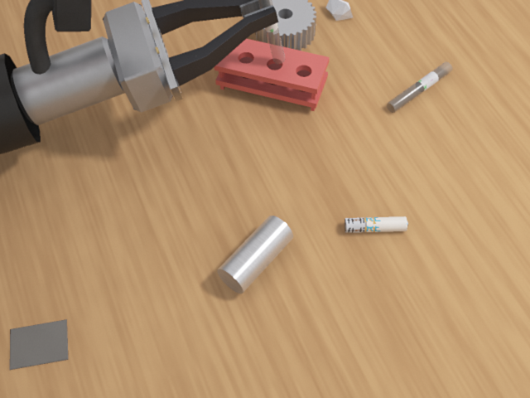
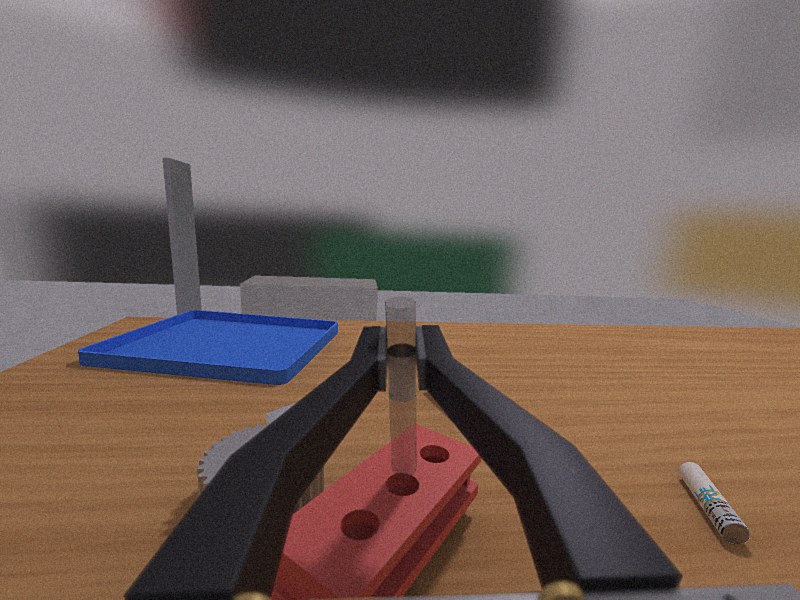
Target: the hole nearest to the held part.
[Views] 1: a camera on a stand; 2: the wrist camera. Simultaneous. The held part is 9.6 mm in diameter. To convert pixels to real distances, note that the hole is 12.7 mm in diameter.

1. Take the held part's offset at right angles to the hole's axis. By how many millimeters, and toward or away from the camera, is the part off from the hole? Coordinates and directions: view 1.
0.7 mm away from the camera.
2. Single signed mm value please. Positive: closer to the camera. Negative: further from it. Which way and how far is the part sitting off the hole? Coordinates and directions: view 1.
-0.7
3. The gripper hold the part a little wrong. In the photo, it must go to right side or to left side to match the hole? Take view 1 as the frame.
Left side
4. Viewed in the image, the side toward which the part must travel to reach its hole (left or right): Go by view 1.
Left
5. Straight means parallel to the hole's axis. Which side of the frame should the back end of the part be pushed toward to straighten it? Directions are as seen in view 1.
Right
